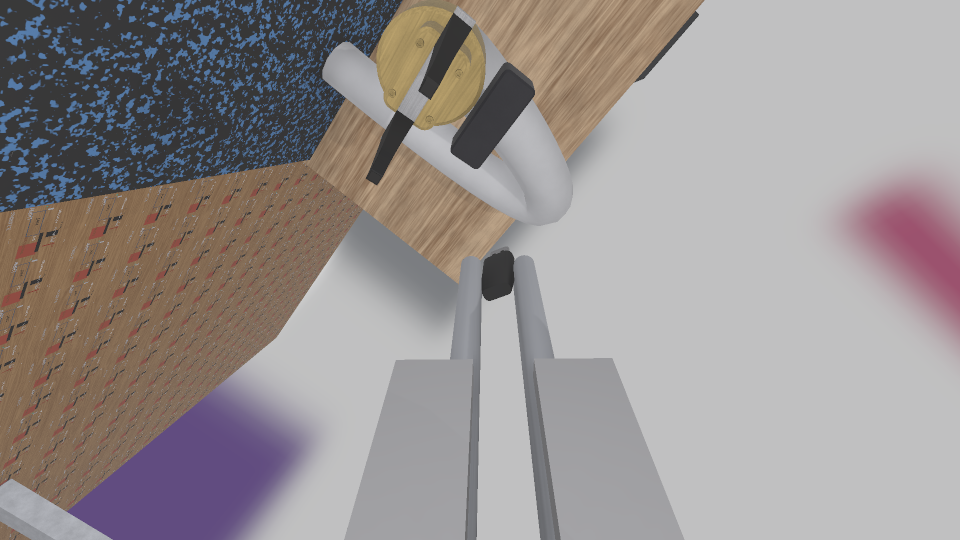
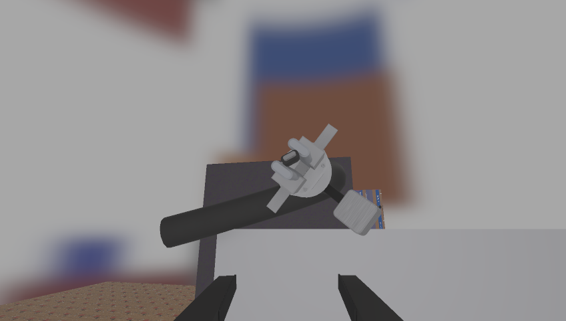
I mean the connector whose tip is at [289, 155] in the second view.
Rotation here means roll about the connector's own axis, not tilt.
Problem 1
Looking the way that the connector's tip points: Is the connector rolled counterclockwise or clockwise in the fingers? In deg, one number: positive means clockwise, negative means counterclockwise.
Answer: -24.8
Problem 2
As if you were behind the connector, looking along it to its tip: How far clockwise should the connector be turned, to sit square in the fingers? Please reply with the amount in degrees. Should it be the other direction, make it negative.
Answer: +24.8
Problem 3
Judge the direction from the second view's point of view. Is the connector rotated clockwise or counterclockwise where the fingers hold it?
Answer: clockwise
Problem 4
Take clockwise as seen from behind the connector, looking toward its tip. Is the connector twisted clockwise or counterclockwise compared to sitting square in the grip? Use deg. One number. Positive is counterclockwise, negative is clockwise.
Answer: +24.8
